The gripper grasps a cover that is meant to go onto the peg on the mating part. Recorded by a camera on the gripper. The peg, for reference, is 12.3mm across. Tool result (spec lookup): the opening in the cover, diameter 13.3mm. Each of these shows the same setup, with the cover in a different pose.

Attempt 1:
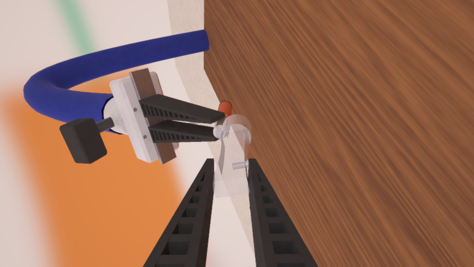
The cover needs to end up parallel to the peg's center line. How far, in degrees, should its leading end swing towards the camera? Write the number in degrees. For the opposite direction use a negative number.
-5.8
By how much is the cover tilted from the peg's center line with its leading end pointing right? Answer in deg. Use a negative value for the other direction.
1.4
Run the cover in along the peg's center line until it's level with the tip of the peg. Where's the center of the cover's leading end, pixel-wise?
(236, 126)

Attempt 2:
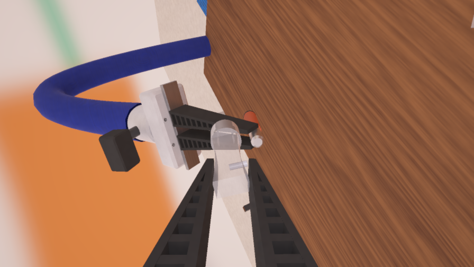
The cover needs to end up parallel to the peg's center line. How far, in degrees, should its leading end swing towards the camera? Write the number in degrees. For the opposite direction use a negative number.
-1.9
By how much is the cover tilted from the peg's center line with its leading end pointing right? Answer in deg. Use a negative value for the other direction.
-2.6
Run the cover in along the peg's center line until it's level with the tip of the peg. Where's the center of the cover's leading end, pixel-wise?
(224, 124)

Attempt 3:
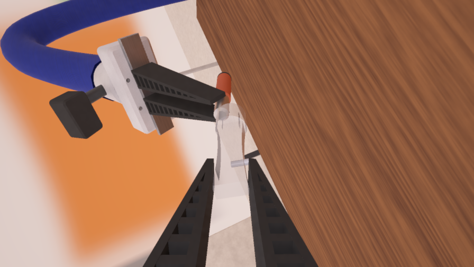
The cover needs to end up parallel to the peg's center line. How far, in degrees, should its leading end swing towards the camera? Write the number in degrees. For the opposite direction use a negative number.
-2.9
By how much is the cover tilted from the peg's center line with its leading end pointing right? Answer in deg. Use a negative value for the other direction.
-0.6
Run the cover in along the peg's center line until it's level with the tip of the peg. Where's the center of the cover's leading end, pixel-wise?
(231, 115)

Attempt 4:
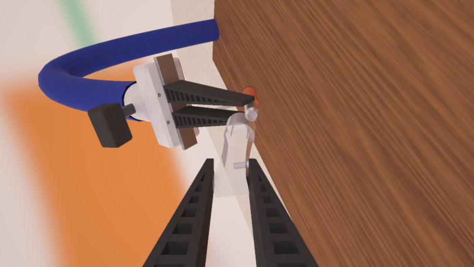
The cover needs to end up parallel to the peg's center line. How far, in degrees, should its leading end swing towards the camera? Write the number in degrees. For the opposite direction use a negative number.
-5.1
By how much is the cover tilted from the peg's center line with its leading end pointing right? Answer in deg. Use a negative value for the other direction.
4.9
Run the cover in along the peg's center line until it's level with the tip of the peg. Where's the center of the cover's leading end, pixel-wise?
(240, 121)

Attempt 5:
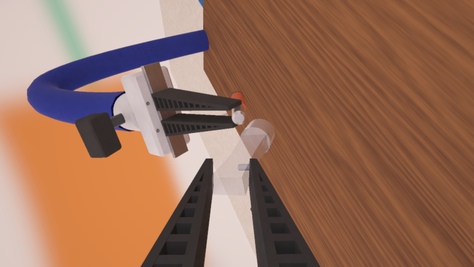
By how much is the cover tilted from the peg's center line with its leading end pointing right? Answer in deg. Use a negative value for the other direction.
20.1
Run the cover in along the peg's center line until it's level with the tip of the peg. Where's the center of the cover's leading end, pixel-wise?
(259, 127)
